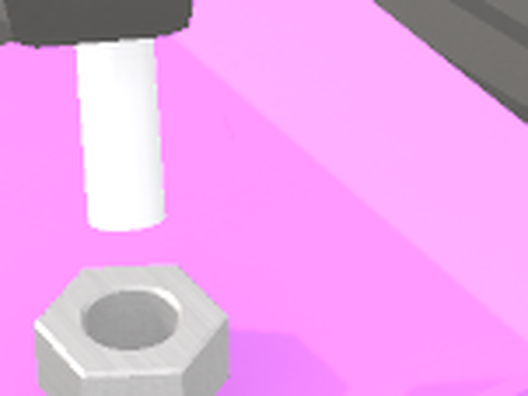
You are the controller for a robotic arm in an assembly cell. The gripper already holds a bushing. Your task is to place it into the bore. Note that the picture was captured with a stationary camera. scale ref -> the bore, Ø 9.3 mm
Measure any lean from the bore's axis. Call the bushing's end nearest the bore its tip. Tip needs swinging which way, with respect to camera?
Away from the camera.
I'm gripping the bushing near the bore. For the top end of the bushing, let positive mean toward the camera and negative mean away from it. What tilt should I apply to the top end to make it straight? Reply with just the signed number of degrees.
20.8
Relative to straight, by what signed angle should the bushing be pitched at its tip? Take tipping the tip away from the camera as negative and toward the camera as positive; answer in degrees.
-20.8°
